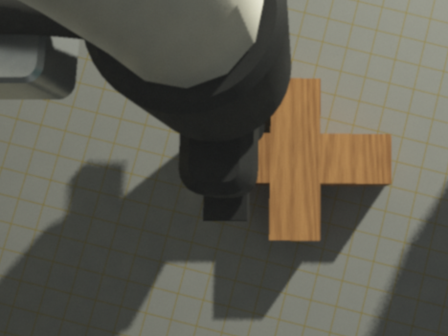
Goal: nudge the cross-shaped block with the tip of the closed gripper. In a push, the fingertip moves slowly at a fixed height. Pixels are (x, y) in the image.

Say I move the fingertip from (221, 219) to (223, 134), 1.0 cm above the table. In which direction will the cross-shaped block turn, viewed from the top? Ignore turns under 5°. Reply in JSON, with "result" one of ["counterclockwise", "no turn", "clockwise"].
{"result": "clockwise"}
